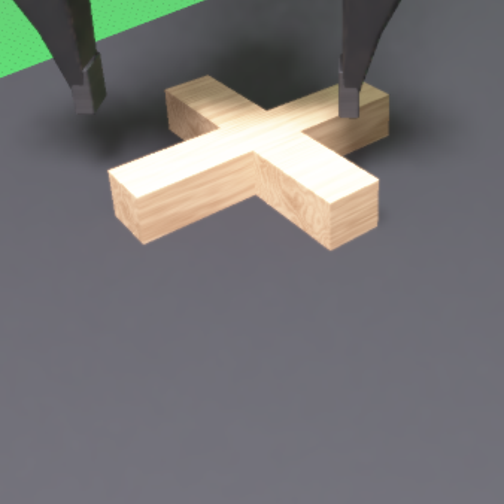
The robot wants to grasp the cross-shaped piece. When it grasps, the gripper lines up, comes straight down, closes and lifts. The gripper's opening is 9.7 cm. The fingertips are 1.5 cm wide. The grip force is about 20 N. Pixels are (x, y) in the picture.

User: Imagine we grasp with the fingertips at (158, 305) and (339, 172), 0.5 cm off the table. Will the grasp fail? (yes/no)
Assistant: no
